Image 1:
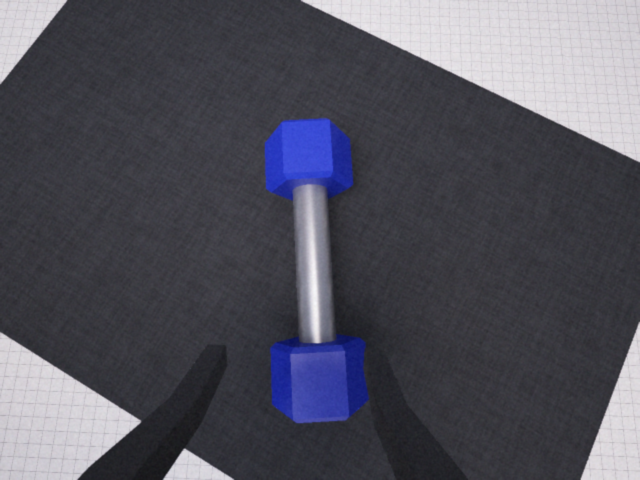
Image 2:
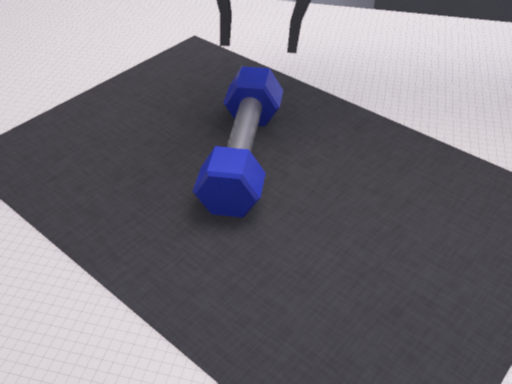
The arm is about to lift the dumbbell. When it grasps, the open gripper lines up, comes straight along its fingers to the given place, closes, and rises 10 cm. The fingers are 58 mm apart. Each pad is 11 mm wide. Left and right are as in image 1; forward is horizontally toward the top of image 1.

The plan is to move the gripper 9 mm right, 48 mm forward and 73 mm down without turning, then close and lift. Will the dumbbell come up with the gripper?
Yes.

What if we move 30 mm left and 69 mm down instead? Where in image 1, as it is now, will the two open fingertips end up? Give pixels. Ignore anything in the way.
(212, 334) and (302, 335)

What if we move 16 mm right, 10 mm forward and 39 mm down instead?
(278, 322) and (383, 325)

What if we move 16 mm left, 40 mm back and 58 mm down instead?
(224, 407) and (323, 409)

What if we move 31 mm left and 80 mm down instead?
(215, 332) and (301, 334)
